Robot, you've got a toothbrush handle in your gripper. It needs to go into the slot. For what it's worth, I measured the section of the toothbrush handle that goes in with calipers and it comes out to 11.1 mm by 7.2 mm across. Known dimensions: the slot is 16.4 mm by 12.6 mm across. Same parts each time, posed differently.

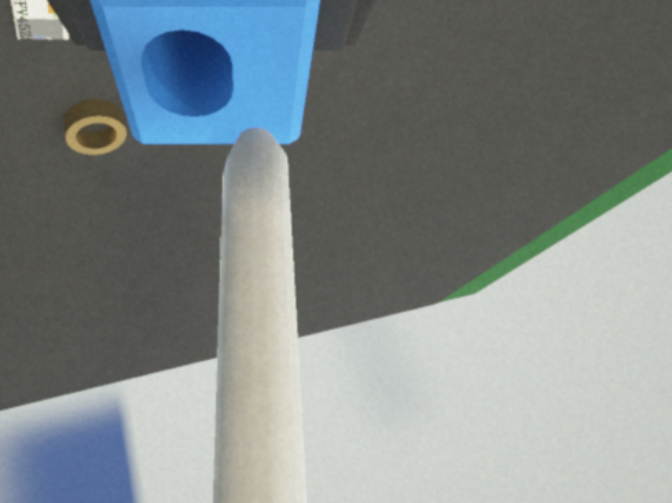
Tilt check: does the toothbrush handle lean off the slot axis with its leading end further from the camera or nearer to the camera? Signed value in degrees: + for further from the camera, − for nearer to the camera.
0
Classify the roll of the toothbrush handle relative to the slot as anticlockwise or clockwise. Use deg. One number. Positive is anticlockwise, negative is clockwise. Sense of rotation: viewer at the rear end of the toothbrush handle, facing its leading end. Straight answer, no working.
-10
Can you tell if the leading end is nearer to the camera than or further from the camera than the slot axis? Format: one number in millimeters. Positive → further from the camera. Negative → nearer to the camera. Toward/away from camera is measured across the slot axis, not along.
-0.8
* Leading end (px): (253, 144)
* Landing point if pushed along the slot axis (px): (252, 77)
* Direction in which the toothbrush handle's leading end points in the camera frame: [0.00, -0.85, 0.53]

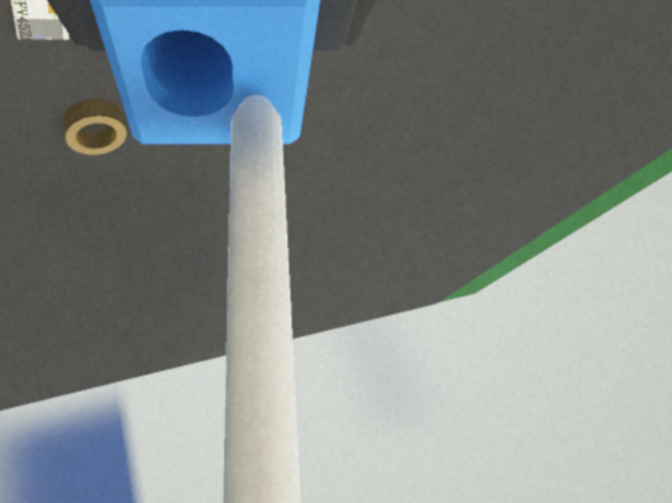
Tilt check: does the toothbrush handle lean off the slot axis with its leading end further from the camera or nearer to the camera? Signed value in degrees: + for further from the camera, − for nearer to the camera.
0
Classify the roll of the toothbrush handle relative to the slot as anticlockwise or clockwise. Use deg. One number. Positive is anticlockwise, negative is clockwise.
1
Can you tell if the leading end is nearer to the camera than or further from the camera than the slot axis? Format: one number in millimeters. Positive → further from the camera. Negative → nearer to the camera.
6.0
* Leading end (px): (255, 110)
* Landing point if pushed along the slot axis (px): (255, 109)
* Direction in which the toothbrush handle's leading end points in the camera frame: [0.00, -0.85, 0.53]

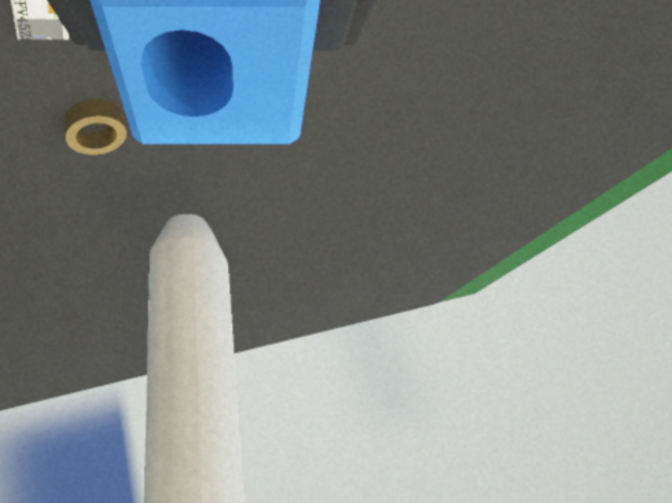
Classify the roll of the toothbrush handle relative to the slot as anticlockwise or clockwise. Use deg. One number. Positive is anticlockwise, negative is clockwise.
14
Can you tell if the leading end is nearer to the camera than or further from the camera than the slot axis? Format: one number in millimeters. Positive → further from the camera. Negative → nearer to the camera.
0.1
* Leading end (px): (189, 228)
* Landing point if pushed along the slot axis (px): (200, 79)
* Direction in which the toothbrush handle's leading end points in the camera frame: [-0.08, -0.85, 0.53]

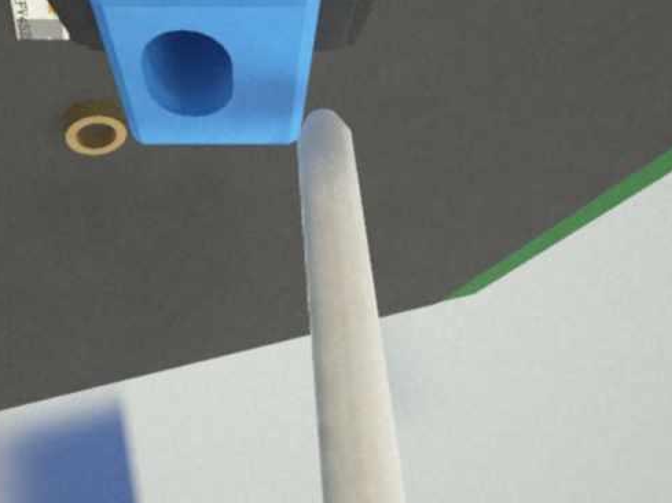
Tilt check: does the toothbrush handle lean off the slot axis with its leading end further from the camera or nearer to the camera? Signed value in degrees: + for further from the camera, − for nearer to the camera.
0
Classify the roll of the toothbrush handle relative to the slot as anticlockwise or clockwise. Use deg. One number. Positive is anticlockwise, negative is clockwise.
6
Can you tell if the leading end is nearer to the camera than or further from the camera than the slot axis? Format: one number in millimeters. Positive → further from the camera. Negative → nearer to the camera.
5.1
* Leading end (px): (321, 124)
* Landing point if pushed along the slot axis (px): (318, 100)
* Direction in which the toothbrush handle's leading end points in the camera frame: [0.00, -0.85, 0.53]

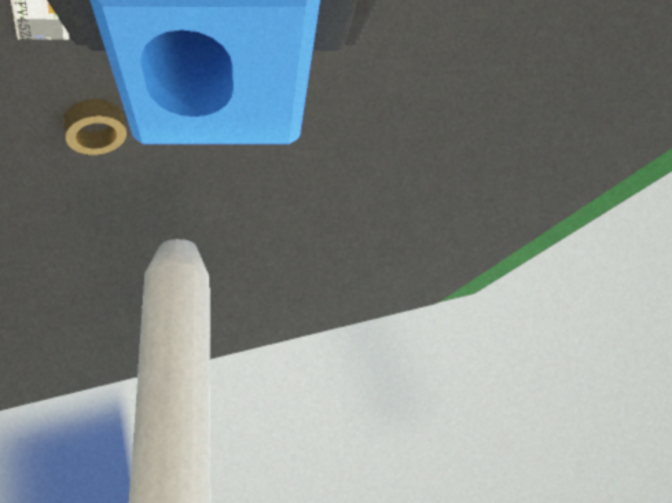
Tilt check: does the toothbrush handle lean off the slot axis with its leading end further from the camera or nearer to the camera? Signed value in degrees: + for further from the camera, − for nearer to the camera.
1
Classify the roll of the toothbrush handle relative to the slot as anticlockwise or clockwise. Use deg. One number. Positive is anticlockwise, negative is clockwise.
-2
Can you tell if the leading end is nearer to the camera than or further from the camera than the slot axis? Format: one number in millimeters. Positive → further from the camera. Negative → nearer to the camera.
4.6
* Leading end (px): (178, 251)
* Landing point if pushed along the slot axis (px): (191, 100)
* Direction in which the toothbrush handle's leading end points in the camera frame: [-0.05, -0.85, 0.53]

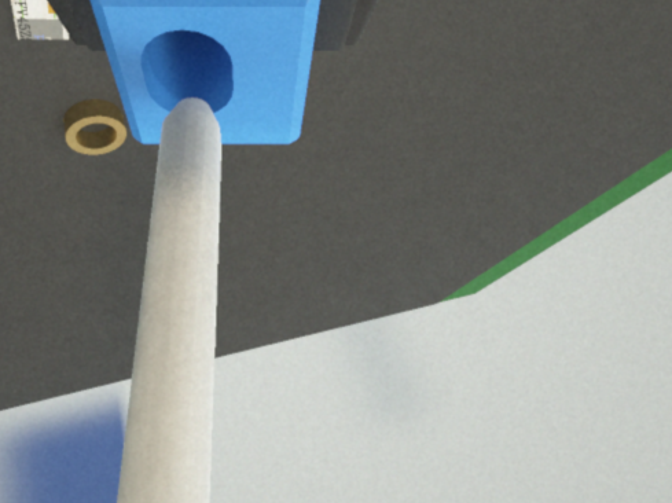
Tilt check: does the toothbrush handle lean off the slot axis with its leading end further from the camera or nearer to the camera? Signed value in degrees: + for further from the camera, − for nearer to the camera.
0
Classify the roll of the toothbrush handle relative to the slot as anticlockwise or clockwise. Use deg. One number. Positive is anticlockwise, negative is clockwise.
0
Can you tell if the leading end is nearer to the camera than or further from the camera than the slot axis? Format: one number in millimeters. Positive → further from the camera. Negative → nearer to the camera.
-0.2
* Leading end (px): (194, 115)
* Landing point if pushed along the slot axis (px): (197, 77)
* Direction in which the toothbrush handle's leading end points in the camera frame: [0.00, -0.85, 0.53]

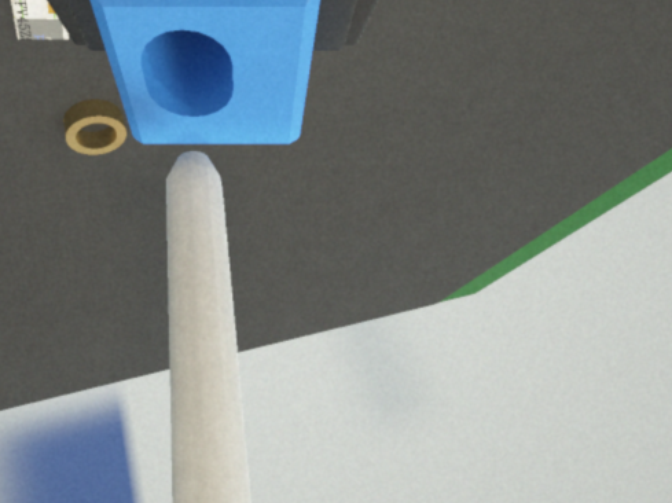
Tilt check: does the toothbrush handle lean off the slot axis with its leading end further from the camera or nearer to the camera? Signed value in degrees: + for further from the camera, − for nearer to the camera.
1
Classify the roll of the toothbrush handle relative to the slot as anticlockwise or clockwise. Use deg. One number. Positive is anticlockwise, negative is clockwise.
2
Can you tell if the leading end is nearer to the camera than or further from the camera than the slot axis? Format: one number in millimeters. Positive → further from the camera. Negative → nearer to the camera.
6.3
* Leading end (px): (193, 165)
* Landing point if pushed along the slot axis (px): (197, 109)
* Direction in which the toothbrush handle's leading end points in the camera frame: [-0.10, -0.84, 0.53]

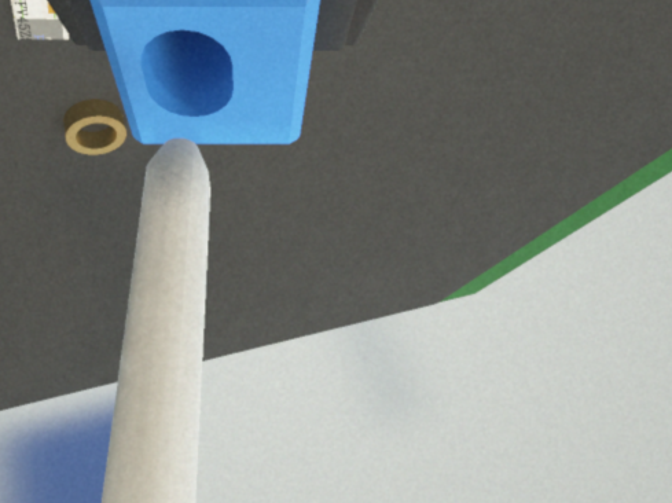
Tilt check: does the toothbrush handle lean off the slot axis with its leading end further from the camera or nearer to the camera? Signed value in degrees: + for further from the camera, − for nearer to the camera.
0
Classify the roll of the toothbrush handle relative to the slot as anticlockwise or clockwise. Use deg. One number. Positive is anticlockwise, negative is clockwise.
0
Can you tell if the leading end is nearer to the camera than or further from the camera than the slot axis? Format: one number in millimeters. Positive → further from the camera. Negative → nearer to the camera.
0.0
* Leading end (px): (181, 154)
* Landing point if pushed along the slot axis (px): (188, 77)
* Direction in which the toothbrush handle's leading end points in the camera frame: [0.00, -0.85, 0.53]
